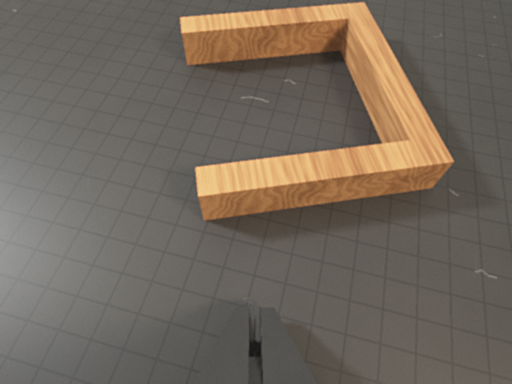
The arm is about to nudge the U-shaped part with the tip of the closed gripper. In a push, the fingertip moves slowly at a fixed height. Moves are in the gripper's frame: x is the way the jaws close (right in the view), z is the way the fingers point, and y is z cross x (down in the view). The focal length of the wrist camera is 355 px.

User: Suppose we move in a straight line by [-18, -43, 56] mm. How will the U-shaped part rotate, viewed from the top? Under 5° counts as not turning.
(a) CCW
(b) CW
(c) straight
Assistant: b

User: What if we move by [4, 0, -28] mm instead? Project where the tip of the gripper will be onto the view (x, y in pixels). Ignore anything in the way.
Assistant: [265, 371]

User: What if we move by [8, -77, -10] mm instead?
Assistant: [285, 130]
